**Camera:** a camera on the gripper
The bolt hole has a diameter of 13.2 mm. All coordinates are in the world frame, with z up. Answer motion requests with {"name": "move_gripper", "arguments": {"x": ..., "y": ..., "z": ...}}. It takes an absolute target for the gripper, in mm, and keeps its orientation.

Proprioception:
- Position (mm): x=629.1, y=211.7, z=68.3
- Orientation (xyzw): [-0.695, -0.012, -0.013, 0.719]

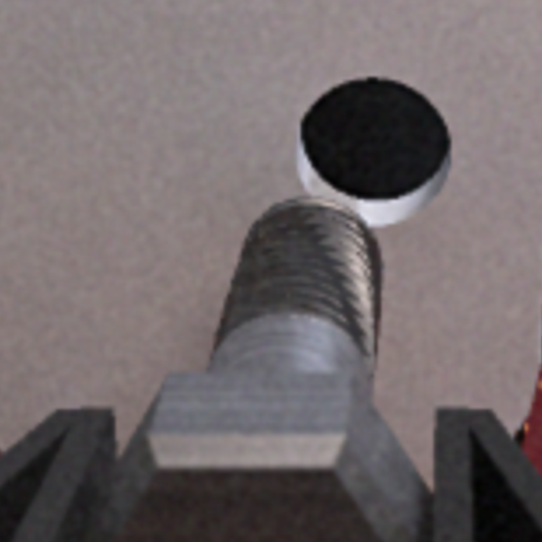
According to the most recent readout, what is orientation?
[-0.695, -0.012, -0.013, 0.719]

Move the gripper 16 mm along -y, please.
{"name": "move_gripper", "arguments": {"x": 629.1, "y": 195.7, "z": 68.3}}
